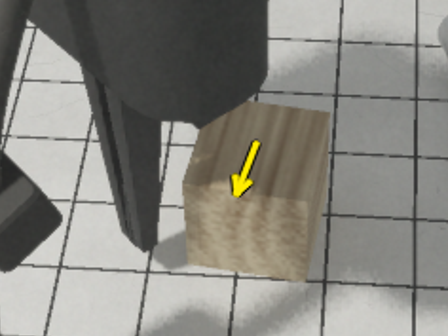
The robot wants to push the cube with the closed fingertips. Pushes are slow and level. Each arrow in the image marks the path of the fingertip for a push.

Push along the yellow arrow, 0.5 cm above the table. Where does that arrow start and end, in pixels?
From [256, 143] to [236, 193]

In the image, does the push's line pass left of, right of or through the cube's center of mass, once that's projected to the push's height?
Left of it

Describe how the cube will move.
It slides, and turns counterclockwise by about 20° (seen from above).
